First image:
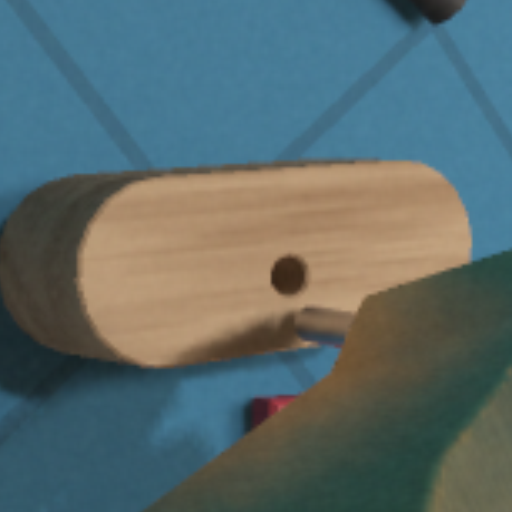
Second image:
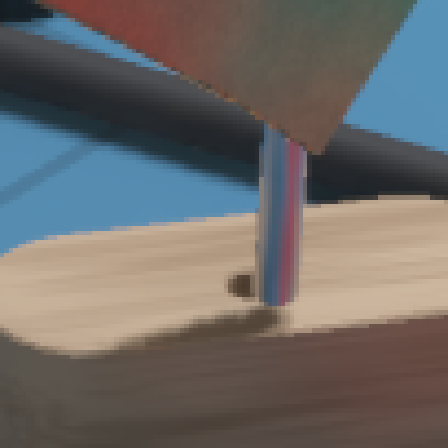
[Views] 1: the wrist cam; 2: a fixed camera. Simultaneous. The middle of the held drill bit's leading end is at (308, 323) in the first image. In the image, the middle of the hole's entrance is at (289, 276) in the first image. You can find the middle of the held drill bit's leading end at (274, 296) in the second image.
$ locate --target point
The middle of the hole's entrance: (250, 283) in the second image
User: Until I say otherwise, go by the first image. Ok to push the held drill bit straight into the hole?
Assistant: Not yet. Move the held drill bit 4.7 mm toward the top of the picture and 1.8 mm to the near side. Then slide it straight in.
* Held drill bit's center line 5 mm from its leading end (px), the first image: (335, 328)
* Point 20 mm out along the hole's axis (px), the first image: (400, 287)
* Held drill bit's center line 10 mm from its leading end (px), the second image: (281, 199)
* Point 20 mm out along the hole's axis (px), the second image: (256, 85)
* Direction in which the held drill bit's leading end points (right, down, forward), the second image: [-0.02, 0.86, 0.52]
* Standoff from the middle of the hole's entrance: 1.8 mm
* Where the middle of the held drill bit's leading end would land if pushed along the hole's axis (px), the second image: (274, 313)
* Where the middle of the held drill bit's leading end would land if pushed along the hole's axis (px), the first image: (299, 322)
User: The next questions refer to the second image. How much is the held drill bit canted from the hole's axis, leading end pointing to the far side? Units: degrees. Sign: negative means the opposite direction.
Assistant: 2
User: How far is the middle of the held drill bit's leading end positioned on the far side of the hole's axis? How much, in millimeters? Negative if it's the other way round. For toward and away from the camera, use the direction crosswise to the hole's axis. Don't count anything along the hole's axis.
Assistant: -4.6
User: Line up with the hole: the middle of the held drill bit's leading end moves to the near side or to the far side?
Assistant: Far side
